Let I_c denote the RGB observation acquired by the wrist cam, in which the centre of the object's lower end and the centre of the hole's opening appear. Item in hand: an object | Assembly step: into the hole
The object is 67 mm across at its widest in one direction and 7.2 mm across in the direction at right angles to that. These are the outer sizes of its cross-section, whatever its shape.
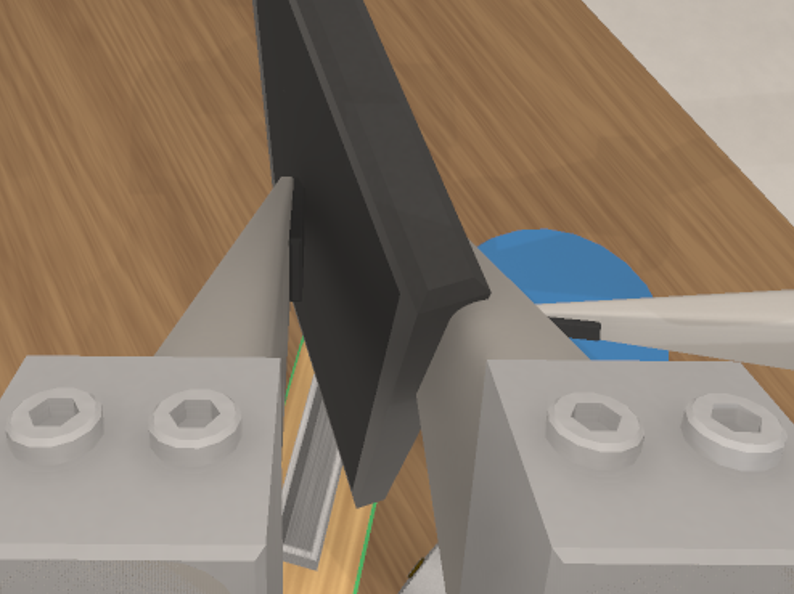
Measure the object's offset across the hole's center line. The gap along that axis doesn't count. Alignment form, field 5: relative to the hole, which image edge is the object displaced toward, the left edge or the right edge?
Right edge
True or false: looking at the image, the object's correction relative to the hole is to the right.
False
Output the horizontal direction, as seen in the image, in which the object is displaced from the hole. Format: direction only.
right
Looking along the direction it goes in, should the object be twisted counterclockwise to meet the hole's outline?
No.
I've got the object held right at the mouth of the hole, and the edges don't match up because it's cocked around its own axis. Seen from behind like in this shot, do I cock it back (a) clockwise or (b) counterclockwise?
a
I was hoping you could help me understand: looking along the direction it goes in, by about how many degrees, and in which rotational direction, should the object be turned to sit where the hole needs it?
31.8° clockwise
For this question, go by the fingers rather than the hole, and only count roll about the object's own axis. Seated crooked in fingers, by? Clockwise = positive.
-17.3°
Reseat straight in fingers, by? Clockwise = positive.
+17.3°
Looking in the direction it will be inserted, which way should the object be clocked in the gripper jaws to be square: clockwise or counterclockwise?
Clockwise
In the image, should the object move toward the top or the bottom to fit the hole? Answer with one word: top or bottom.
bottom
